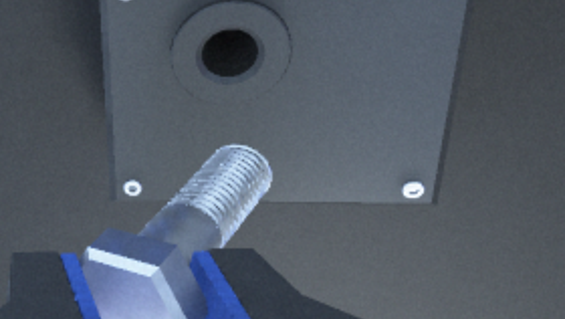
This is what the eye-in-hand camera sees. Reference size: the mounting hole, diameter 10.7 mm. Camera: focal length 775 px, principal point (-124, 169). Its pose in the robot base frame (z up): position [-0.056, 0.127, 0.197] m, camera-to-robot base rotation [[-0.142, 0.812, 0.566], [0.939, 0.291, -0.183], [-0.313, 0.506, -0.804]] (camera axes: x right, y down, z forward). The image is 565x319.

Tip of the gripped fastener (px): (240, 171)
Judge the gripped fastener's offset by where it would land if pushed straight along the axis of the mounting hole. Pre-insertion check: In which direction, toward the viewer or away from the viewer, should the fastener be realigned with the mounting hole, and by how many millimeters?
Toward the viewer, 2 mm
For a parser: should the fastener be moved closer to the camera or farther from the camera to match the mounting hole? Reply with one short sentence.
It should be moved closer to the camera.
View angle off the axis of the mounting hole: 23 degrees
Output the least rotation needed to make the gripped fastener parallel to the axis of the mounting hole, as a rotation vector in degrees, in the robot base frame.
[-22, -3, 0]
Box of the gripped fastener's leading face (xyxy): [210, 144, 272, 198]
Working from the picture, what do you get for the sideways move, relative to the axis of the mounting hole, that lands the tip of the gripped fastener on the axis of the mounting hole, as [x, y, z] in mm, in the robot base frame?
[-1.7, -0.1, 0.0]
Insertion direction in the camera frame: [0.31, -0.51, 0.80]
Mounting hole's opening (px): (229, 55)
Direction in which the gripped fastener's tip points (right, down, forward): [0.65, -0.40, 0.65]
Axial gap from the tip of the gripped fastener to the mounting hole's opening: 44 mm
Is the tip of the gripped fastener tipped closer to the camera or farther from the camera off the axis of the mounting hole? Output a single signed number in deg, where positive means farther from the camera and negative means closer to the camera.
8
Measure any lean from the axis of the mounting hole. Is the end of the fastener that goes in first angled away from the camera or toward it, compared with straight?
away
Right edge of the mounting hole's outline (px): (258, 50)
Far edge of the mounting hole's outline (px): (232, 79)
